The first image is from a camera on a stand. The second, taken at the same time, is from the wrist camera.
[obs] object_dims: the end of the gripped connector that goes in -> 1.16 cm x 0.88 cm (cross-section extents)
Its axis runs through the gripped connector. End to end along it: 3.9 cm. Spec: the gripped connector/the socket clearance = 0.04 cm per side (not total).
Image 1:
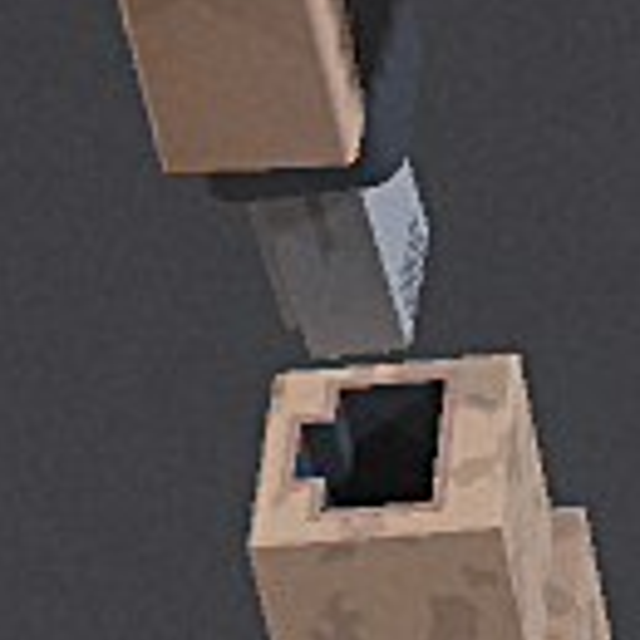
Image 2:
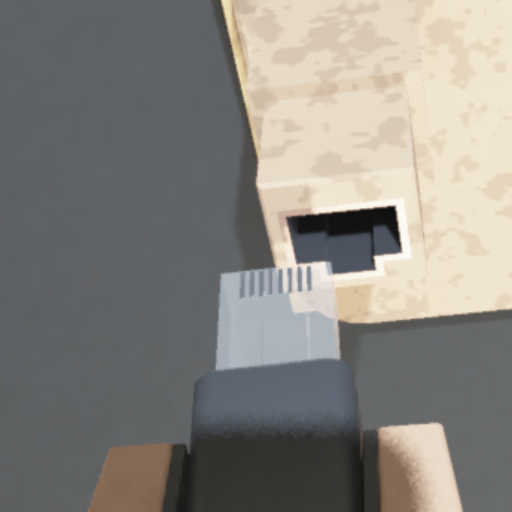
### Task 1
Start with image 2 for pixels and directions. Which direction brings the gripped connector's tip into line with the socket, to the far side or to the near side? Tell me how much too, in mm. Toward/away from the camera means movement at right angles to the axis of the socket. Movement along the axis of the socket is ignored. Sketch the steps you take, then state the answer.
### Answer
Image 2: tip at (279, 287), socket at (345, 235)
Image 1: tip at (371, 295), socket at (384, 444)
Let g be the gap along the axis, d the offset away from image 2's camera, and s the offset to the right in image 2
s ≈ -7.0 mm
In image 2 it looks 5.5 mm out along the axis: 0.67 g + 0.74 d + 0.03 s = 5.5
In image 1 it looks 1.3 mm across the axis (right is positive): -0.92 d - 0.4 s = 1.3
Solving: g = 6.7 mm, d = 1.6 mm
Answer: 1.6 mm to the near side
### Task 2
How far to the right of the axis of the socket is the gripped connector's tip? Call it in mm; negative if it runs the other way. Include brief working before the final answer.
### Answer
Tip at (279, 287), socket at (345, 235)
Gap along the axis ≈ 6.8 mm
Pushed straight in, it lands at (282, 243)
Its miss has a component of 62.0 px left
Scale that way ≈ 8.91 px/mm
Offset = 62.0 / 8.91 = 7.0 mm
Answer: -7.0
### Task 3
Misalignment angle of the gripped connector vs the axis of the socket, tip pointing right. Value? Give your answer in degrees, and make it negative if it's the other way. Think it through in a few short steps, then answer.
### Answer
Tip at (279, 287)
20 mm back along its center line: (281, 449)
If it were straight, that would be at (269, 443)
The difference has a component of 11.7 px right
At about 10.89 px/mm, that's 11.7 / 10.89 = 1.1 mm
Its rear end leans asin(1.1 / 20) = 3° that way, so its tip points left
Answer: -3
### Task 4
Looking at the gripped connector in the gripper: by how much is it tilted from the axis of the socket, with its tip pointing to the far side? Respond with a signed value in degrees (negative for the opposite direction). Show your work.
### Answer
Tip at (279, 287)
20 mm back along its center line: (281, 449)
If it were straight, that would be at (269, 443)
The difference has a component of 6.1 px to the far side
At about 6.96 px/mm, that's 6.1 / 6.96 = 0.9 mm
Its rear end leans asin(0.9 / 20) = 3° that way, so its tip points to the near side
Answer: -3
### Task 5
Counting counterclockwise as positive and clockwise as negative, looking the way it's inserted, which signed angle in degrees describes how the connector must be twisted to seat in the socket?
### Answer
2°
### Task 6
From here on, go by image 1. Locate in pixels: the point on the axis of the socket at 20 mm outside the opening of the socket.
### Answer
(330, 206)
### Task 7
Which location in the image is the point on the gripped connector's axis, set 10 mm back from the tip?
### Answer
(336, 182)
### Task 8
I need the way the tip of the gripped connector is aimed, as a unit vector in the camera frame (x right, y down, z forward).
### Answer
[0.19, 0.79, 0.58]
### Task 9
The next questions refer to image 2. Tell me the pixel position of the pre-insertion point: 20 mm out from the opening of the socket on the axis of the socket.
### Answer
(345, 375)
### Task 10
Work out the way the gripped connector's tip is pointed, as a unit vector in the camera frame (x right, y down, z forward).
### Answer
[-0.07, -0.59, 0.80]
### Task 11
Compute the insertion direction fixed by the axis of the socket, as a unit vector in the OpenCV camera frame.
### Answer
[-0.02, -0.56, 0.83]
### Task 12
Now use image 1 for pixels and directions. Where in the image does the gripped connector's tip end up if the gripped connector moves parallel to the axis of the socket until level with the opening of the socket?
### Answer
(388, 374)
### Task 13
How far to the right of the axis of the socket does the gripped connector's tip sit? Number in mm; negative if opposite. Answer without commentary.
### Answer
1.3
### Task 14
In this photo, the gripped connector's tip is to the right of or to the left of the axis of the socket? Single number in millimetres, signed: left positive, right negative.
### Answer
-1.3
